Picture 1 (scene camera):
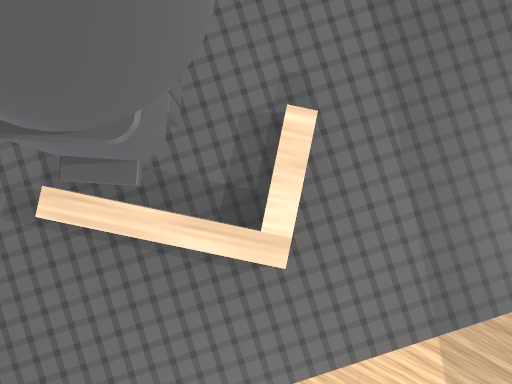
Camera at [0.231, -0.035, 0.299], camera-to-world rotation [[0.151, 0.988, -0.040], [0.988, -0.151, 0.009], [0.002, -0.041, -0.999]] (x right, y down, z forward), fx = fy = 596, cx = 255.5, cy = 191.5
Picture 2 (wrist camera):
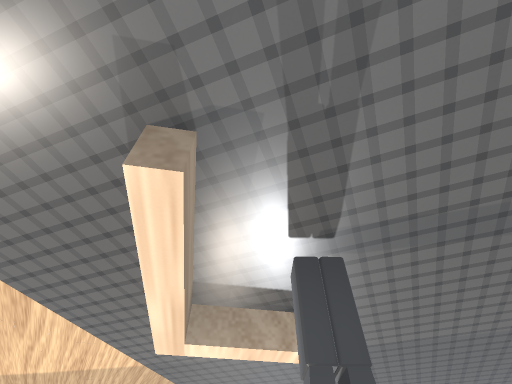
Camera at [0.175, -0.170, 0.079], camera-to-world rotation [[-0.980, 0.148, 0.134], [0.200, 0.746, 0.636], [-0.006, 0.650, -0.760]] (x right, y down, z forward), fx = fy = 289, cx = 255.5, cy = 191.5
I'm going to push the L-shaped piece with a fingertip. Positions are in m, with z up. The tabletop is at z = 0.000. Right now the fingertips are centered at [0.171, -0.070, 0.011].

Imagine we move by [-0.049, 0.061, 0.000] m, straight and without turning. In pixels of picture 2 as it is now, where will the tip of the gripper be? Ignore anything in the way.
[421, 325]

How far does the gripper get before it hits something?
All the way

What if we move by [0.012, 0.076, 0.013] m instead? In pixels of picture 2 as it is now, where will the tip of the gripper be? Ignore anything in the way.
[306, 372]

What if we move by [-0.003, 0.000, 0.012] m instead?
[327, 293]

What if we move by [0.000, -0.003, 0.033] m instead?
[332, 355]

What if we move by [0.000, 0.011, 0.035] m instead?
[334, 375]
